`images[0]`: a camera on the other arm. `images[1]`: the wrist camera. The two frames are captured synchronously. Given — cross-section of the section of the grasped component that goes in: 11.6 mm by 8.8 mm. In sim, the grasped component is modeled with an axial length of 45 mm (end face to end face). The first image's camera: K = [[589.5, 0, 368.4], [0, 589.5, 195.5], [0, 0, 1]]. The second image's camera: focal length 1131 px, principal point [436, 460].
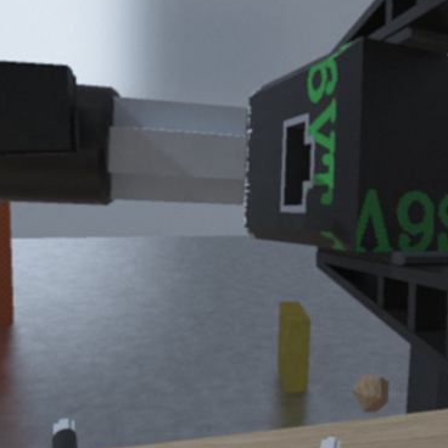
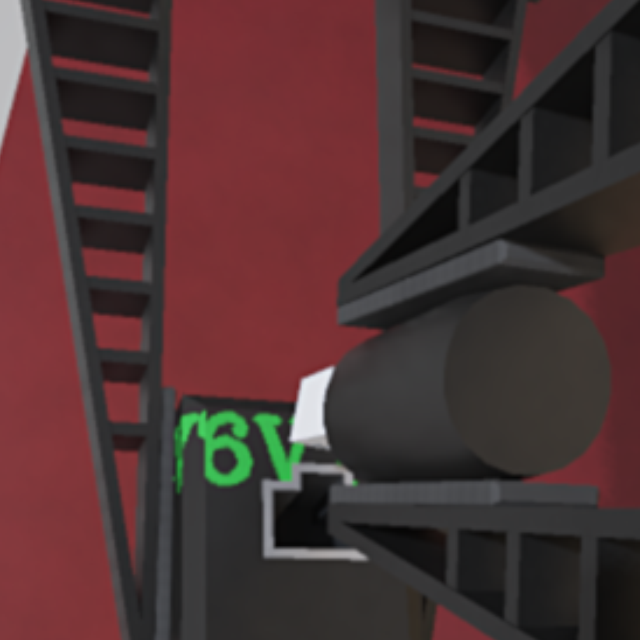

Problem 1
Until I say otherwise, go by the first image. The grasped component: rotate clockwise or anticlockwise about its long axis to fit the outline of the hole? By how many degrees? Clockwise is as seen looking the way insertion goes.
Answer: Anticlockwise, 9.1°

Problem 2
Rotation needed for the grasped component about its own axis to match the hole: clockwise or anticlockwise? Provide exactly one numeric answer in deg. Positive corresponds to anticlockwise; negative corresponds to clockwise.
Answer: +9.1

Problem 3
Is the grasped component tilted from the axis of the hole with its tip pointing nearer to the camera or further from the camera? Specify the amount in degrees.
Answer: Nearer, 15.9°

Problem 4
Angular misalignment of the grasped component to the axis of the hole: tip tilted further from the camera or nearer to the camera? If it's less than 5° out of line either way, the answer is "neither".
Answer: Nearer

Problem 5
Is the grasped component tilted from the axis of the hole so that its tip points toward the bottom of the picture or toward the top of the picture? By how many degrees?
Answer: Up, 1.2°

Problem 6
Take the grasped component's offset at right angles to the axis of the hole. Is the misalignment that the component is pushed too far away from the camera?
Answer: No

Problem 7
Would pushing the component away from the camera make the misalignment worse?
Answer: No

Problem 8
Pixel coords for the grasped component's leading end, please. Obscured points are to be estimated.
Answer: [245, 155]

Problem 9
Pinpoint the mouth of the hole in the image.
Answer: [294, 164]

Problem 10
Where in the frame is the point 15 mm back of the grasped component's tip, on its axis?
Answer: [115, 146]

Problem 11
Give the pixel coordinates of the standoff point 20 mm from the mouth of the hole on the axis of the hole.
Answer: [150, 152]

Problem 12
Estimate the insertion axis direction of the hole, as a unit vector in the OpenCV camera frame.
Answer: [0.86, 0.05, 0.52]

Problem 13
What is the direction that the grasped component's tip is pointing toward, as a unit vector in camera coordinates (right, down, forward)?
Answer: [0.96, 0.05, 0.26]

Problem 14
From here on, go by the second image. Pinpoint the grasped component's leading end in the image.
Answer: [348, 422]

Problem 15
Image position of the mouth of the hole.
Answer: [324, 520]

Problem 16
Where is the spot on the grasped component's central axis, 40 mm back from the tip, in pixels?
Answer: [498, 387]

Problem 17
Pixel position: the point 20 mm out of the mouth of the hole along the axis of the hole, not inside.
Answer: [378, 467]

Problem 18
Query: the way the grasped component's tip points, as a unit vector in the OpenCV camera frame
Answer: [-0.35, 0.03, 0.94]

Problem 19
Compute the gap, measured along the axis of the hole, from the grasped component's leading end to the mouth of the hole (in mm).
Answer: 10 mm

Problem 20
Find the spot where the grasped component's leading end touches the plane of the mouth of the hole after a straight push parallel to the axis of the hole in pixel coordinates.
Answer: [322, 452]

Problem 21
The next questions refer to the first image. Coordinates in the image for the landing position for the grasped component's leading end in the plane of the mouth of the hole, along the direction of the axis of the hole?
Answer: [319, 161]

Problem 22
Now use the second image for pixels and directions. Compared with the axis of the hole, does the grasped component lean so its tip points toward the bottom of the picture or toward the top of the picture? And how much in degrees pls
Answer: Up, 15.9°

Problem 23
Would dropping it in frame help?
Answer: Yes

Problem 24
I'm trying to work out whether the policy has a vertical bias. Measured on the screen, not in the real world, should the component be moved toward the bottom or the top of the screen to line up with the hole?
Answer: Bottom
